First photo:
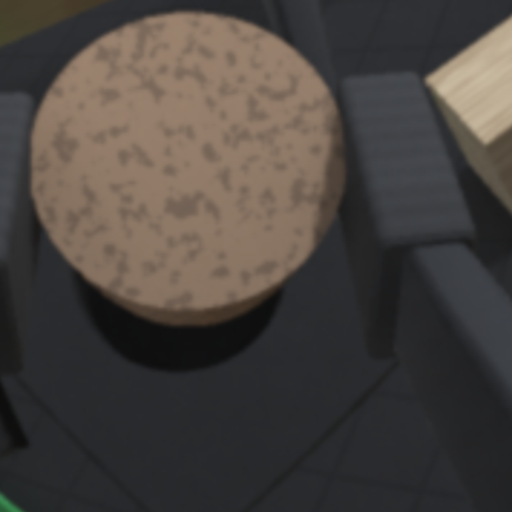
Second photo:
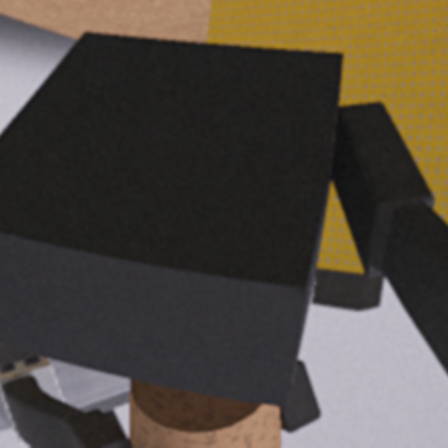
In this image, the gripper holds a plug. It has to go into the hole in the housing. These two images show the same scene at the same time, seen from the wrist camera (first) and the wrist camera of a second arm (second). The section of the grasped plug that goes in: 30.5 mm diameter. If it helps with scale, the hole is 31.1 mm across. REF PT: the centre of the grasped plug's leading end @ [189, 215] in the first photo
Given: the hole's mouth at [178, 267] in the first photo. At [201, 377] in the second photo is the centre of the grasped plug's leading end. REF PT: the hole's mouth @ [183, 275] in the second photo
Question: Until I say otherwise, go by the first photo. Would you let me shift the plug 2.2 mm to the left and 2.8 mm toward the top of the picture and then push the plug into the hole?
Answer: Not yet. That move goes the wrong way. Tilt the plug's back end 5.3° toward the bottom of the picture, pivoting on its leading end. Move the plug 2.2 mm to the left and 2.8 mm toward the bottom of the picture. Then push it straight in.
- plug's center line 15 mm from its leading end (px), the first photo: [188, 180]
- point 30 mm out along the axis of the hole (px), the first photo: [171, 237]
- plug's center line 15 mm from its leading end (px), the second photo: [204, 420]
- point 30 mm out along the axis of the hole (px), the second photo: [184, 373]
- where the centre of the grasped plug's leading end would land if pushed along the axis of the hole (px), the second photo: [203, 280]
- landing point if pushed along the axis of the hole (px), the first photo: [193, 248]
